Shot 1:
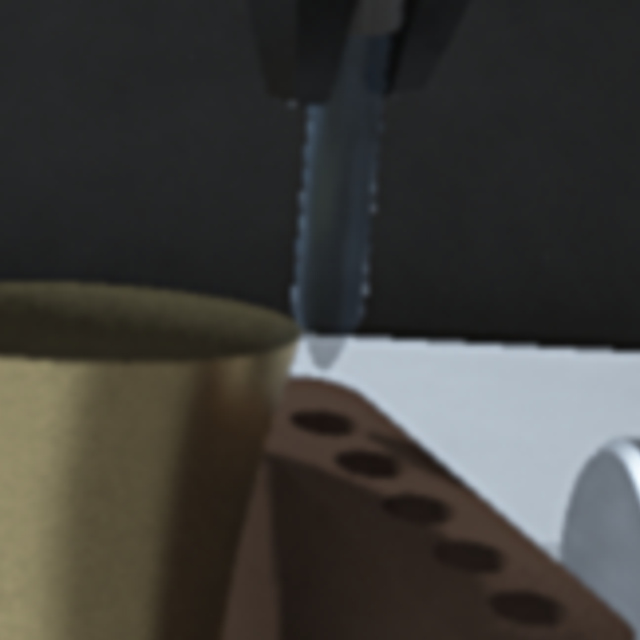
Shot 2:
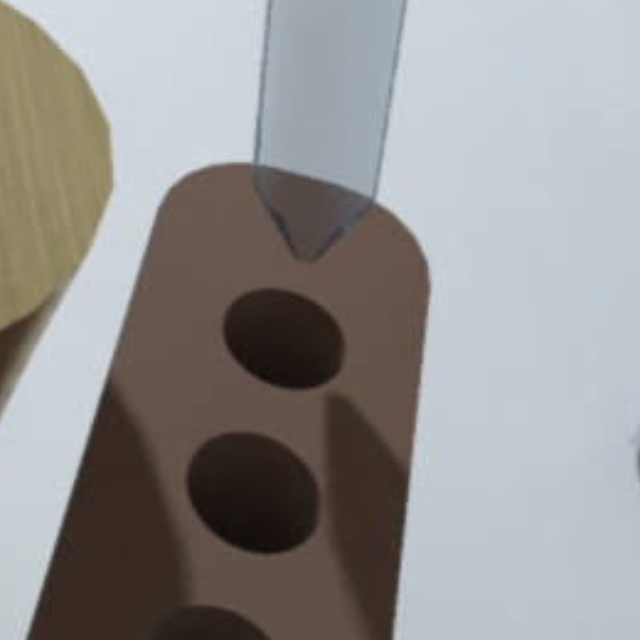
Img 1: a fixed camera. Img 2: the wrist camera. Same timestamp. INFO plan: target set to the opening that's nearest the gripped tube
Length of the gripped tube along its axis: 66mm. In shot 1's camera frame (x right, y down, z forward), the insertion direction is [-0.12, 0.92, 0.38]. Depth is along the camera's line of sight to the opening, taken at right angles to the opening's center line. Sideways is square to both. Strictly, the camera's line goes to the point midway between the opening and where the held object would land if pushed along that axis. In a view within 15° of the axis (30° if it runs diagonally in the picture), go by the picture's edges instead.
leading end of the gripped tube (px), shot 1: [322, 367]
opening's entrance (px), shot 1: [324, 423]
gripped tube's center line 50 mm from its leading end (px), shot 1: [350, 65]
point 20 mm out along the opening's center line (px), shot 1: [342, 305]
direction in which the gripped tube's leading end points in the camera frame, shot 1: [-0.06, 0.90, 0.44]
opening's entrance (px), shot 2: [283, 337]
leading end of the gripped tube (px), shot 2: [305, 251]
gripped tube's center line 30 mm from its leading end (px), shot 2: [334, 10]
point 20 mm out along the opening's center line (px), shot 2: [319, 192]
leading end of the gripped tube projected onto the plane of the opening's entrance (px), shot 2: [291, 307]
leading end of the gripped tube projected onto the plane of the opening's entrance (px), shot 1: [315, 414]

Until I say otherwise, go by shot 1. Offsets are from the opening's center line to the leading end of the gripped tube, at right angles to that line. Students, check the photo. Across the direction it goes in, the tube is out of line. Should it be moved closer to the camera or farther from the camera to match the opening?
Closer

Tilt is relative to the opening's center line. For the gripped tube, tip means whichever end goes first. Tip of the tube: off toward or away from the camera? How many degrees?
Away, 4°

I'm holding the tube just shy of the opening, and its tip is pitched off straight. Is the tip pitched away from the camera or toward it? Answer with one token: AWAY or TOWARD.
AWAY

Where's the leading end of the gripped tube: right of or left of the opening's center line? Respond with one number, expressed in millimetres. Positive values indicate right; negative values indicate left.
-2

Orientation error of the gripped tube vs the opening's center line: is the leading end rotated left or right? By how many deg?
right, 3 degrees

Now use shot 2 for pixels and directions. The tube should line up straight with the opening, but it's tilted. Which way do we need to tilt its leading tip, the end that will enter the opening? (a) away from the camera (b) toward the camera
b

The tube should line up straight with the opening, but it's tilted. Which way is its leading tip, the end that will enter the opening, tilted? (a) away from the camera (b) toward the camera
a
